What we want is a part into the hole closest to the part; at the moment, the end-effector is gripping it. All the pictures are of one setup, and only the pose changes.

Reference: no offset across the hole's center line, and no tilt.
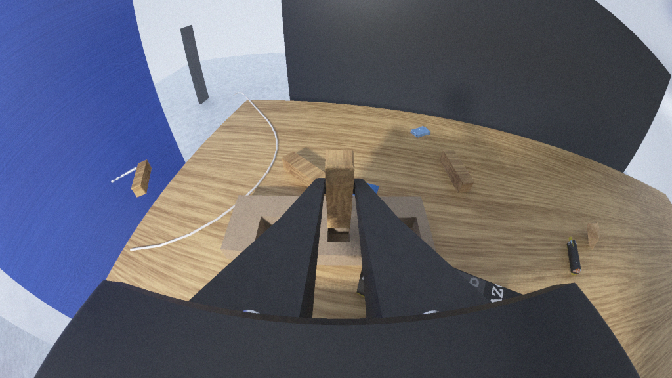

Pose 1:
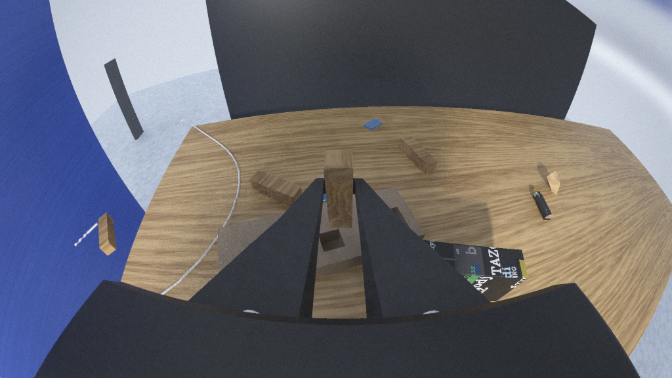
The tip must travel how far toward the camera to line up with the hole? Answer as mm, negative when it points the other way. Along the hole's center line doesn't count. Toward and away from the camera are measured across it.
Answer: 3.3

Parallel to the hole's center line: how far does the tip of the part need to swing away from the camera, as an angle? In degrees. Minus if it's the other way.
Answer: 0

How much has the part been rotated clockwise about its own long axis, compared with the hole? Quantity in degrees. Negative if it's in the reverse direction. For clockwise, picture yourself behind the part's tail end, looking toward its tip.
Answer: 18

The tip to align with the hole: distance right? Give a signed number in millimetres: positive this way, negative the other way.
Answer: -7.6
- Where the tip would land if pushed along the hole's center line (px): (340, 236)
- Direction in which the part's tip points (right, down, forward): [0.04, 0.70, 0.72]

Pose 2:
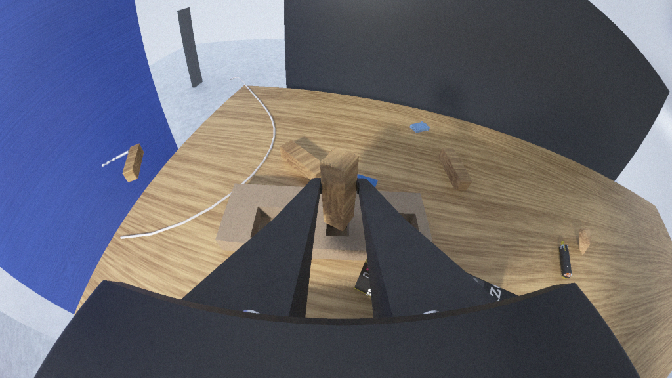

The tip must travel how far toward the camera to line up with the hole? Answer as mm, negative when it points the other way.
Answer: -1.7

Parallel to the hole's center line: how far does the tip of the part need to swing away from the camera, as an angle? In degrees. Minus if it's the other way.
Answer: 2

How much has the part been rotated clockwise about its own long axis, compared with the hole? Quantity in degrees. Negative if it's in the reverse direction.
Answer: 31

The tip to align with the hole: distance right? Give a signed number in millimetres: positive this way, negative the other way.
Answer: -0.2
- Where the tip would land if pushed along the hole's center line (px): (337, 228)
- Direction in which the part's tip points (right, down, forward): [0.00, 0.70, 0.72]

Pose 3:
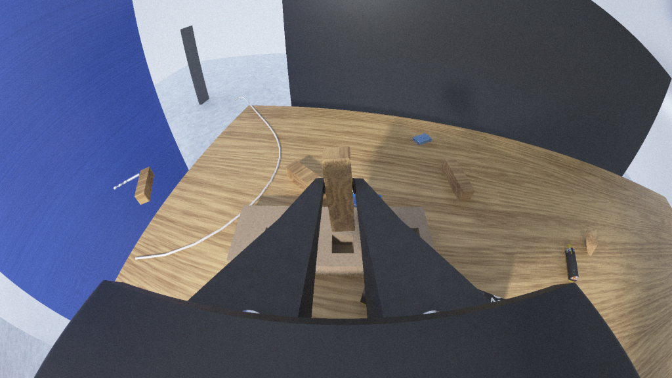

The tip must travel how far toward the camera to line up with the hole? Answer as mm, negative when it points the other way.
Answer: -0.3

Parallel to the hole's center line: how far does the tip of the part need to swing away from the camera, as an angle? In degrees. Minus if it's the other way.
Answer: 8

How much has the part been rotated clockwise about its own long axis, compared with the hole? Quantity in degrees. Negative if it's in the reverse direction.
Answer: 0

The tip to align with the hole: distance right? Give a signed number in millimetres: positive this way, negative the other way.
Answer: 0.0
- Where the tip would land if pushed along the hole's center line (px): (342, 244)
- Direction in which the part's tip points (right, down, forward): [0.09, 0.79, 0.60]

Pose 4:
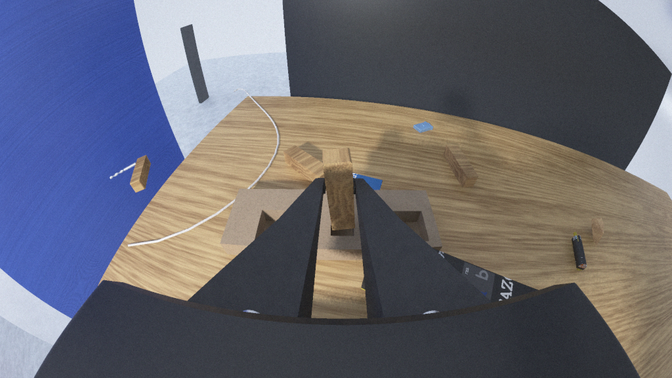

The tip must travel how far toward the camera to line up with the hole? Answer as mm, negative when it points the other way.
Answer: -2.9

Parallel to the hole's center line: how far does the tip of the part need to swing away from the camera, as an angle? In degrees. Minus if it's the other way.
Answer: 3

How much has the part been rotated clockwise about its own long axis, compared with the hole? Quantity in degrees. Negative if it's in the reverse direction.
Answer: -4

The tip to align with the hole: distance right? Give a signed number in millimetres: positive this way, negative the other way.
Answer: -0.3
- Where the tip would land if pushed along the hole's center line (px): (342, 229)
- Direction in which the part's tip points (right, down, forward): [0.08, 0.74, 0.67]

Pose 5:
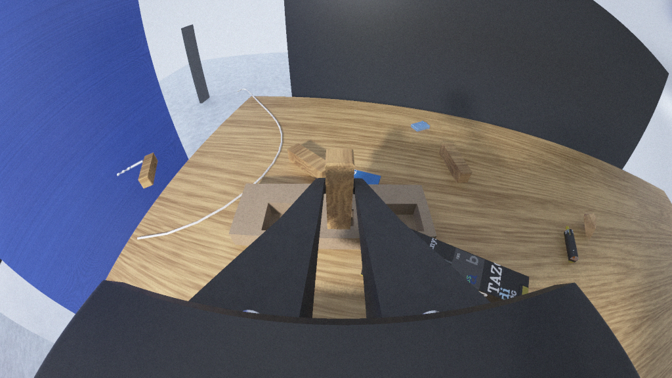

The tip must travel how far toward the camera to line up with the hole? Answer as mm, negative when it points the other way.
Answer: -16.9

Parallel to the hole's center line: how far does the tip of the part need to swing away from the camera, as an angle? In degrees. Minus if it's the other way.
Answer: 3

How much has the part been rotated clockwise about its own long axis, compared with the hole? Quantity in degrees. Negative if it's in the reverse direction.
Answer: 0

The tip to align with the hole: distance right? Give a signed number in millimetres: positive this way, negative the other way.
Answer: 3.5
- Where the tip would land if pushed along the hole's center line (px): (338, 233)
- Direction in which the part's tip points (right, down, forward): [0.00, 0.73, 0.68]

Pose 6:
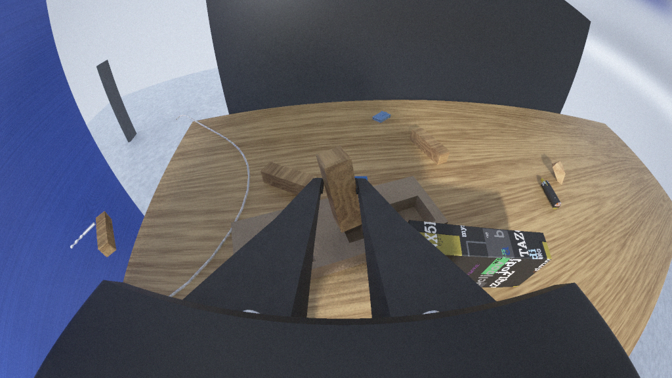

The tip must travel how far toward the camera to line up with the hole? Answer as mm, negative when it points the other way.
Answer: -1.2

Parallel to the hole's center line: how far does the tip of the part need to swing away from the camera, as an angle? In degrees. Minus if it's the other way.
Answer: 3

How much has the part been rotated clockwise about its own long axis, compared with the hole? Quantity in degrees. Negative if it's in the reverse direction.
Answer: -2

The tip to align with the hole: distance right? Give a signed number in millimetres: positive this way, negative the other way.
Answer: 6.9
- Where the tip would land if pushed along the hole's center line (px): (347, 230)
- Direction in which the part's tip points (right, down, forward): [0.18, 0.74, 0.65]

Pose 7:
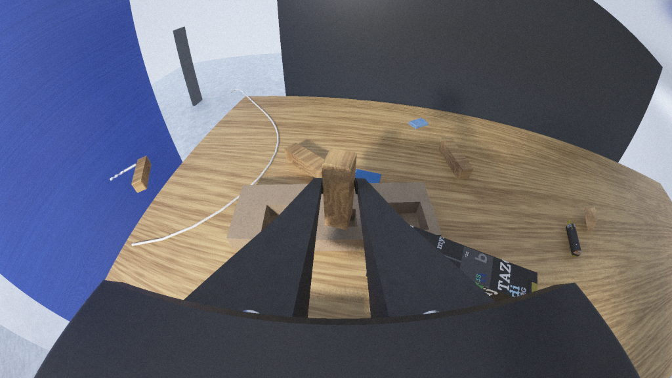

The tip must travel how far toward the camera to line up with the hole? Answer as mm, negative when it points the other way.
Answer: -10.8

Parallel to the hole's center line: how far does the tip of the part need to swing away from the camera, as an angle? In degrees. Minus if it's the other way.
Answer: 0

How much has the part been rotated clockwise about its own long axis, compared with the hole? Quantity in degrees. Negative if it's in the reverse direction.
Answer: 18

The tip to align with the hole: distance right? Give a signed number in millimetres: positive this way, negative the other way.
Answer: 5.1
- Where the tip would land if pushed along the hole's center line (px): (338, 228)
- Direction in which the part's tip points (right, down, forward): [0.00, 0.70, 0.72]
